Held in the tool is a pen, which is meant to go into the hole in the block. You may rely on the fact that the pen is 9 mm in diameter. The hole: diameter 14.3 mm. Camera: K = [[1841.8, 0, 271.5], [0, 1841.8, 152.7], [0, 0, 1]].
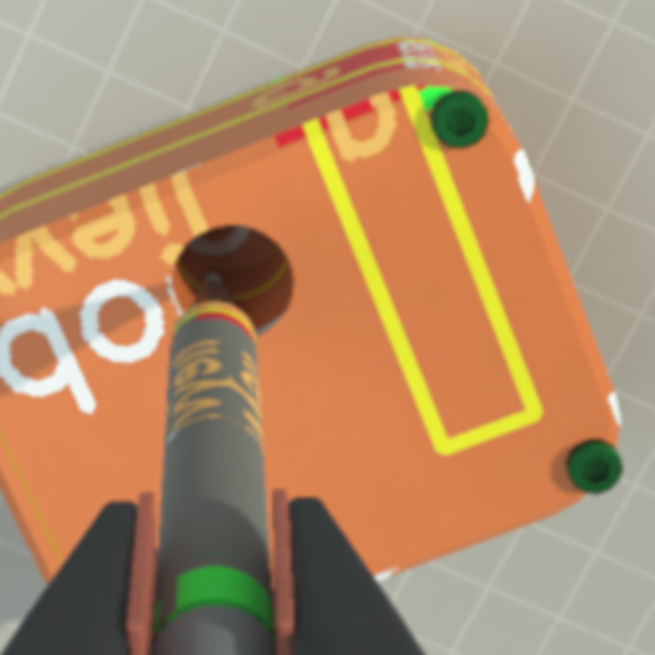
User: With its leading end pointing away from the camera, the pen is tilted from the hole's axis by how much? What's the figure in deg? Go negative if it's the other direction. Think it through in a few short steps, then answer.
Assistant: Leading end at (212, 276)
50 mm back along its center line: (213, 461)
If it were straight, that would be at (204, 461)
The difference has a component of 0.5 px toward the camera
At about 10.4 px/mm, that's 0.5 / 10.4 = 0.0 mm
Its rear end leans asin(0.0 / 50) = 0° that way
Final answer: 0

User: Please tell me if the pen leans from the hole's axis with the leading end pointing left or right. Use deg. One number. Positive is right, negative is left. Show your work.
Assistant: Leading end at (212, 276)
50 mm back along its center line: (213, 461)
If it were straight, that would be at (204, 461)
The difference has a component of 8.8 px right
At about 11.3 px/mm, that's 8.8 / 11.3 = 0.8 mm
Its rear end leans asin(0.8 / 50) = 1° that way, so its leading end points left
Final answer: -1

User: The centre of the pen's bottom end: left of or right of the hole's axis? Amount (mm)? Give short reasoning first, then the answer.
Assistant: Leading end at (212, 276), hole at (232, 283)
Gap along the axis ≈ 1.3 mm
Pushed straight in, it lands at (212, 272)
Its miss has a component of 19.8 px left
Scale that way ≈ 8.66 px/mm
Offset = 19.8 / 8.66 = 2.3 mm
Final answer: 2.3 mm left

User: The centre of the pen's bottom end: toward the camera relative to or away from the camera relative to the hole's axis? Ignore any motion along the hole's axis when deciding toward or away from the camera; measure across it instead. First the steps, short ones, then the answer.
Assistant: Leading end at (212, 276), hole at (232, 283)
Gap along the axis ≈ 1.3 mm
Pushed straight in, it lands at (212, 272)
Its miss has a component of 10.4 px toward the camera
Scale that way ≈ 8.2 px/mm
Offset = 10.4 / 8.2 = 1.3 mm
Final answer: toward

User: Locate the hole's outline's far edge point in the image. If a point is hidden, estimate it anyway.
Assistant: (230, 341)

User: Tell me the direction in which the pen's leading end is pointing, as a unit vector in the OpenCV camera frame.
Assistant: [-0.03, -0.26, 0.96]

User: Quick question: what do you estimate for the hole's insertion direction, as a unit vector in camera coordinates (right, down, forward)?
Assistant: [-0.02, -0.26, 0.96]

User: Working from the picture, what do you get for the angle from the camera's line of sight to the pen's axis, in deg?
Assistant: 19

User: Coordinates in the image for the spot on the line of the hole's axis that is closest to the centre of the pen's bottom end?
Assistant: (232, 287)
